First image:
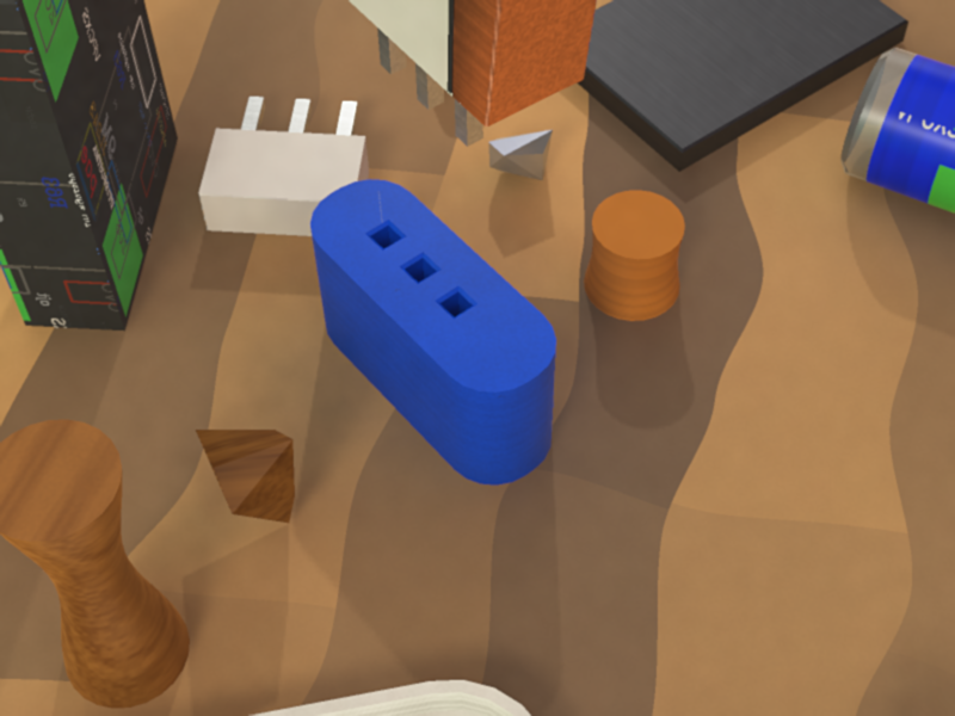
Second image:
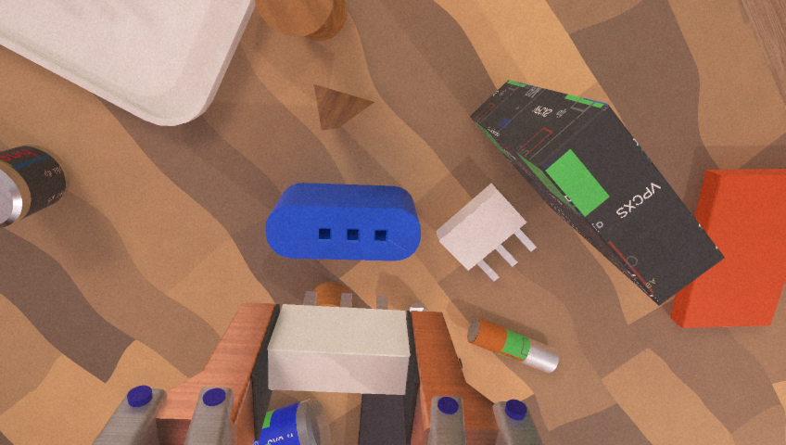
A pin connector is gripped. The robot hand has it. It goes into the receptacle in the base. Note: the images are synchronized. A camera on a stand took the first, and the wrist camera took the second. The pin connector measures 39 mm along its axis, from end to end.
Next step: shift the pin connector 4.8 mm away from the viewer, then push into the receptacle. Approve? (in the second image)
Not yet. That move goes the wrong way. Twist the pin connector 2° anticlockwise, as seen from its rear end. Move the pin connector 4.8 mm toward the viewer. Then guide it straight in.
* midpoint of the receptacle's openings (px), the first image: [420, 267]
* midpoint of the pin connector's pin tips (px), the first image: [430, 100]
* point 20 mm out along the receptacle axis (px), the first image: [415, 202]
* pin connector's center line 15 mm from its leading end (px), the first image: [427, 38]
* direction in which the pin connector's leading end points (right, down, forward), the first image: [0.00, 0.59, 0.80]
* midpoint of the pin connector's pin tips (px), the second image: [346, 297]
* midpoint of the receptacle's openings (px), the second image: [352, 235]
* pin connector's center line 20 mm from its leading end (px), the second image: [342, 331]
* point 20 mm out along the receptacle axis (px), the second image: [350, 255]
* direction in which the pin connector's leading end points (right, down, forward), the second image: [-0.04, -0.36, 0.93]
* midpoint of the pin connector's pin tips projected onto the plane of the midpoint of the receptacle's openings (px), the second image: [352, 245]
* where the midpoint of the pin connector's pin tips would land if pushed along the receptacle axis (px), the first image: [438, 256]
